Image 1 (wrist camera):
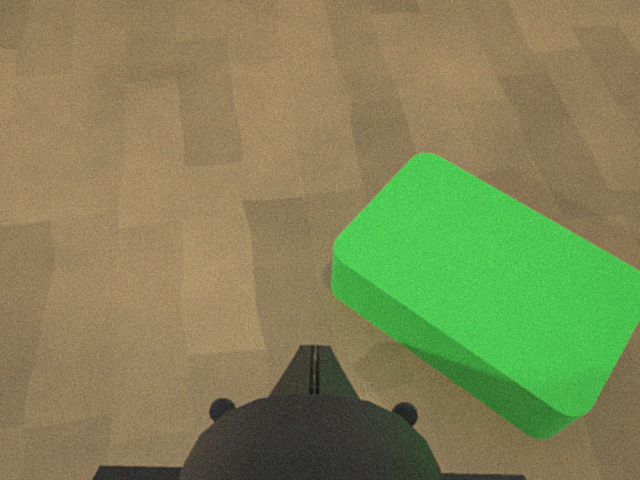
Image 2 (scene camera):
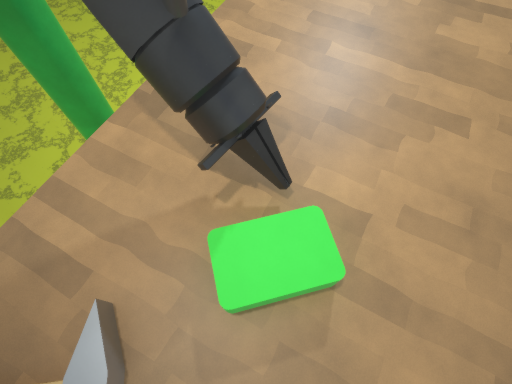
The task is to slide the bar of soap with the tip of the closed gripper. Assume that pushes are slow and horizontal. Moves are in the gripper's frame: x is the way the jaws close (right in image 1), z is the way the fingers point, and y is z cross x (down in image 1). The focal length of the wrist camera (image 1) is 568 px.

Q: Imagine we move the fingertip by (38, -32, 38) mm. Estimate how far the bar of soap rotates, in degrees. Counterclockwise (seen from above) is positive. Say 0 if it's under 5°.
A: -35
